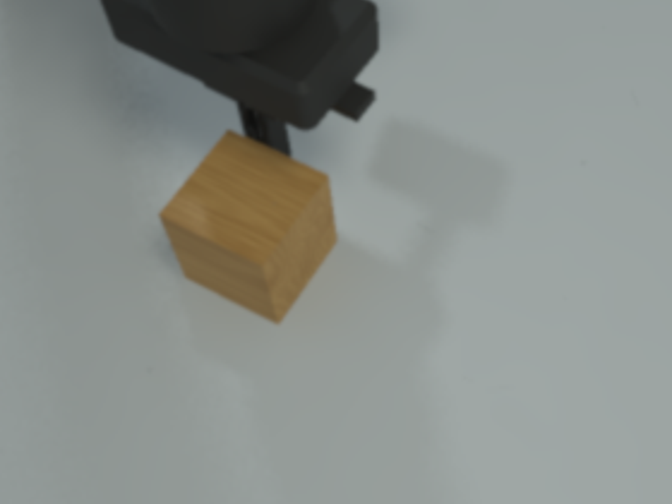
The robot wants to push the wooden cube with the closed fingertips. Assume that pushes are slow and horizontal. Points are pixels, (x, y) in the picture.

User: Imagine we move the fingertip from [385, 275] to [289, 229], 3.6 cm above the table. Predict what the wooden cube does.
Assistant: It slides along with almost no turn.
